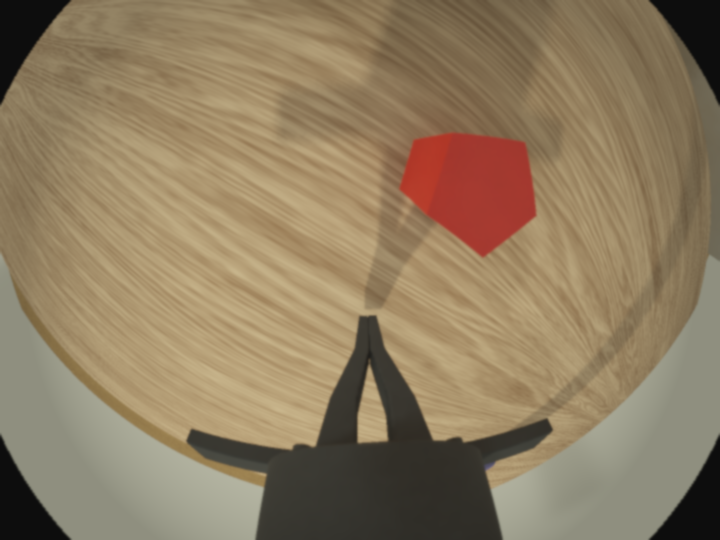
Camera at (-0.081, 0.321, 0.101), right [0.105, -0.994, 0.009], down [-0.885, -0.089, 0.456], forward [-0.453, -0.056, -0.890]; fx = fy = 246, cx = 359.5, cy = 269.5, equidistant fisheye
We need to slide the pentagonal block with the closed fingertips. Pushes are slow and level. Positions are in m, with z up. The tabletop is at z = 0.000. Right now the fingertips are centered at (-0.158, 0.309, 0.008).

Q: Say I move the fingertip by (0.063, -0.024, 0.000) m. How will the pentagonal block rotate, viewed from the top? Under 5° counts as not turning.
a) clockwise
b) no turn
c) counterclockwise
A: c

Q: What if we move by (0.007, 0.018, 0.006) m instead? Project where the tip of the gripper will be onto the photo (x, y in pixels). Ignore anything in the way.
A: (330, 318)

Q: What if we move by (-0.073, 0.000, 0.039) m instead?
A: (354, 456)
